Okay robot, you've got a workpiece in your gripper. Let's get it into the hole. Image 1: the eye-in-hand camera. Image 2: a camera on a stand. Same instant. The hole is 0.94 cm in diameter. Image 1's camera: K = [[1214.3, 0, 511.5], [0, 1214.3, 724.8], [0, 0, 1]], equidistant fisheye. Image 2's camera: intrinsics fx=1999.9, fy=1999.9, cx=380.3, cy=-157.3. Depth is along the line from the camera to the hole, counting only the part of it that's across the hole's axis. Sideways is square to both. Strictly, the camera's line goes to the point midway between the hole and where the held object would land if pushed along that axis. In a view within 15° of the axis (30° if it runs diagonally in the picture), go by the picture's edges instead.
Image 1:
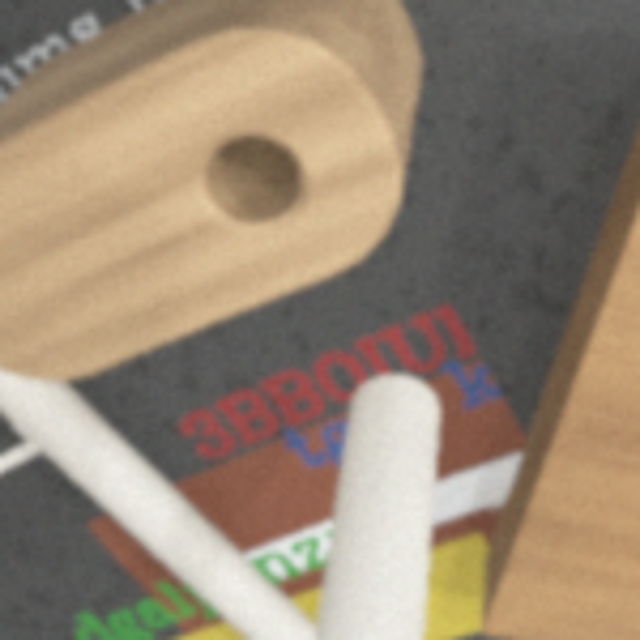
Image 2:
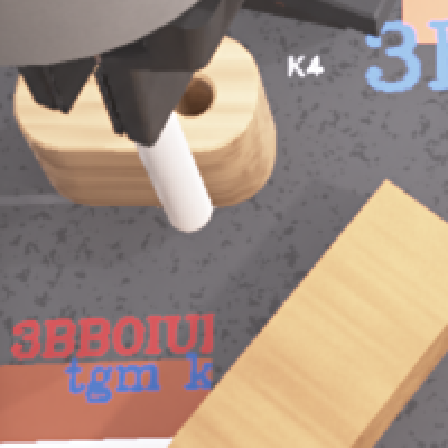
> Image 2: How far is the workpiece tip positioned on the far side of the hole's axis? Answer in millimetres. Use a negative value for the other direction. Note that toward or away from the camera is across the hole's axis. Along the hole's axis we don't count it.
-26
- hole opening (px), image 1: (251,184)
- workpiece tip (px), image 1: (395,410)
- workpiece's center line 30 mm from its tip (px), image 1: (371,622)
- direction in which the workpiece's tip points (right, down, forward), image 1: [0.00, -0.78, 0.63]
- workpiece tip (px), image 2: (189,210)
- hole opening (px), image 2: (191,95)
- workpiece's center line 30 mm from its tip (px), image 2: (164,151)
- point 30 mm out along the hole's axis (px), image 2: (167,32)
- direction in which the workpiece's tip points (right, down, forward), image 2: [0.08, 0.53, 0.85]
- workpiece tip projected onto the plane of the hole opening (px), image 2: (192,217)
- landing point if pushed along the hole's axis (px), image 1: (398,388)
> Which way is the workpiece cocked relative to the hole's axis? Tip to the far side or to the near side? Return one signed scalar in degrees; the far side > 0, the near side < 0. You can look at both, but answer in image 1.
0
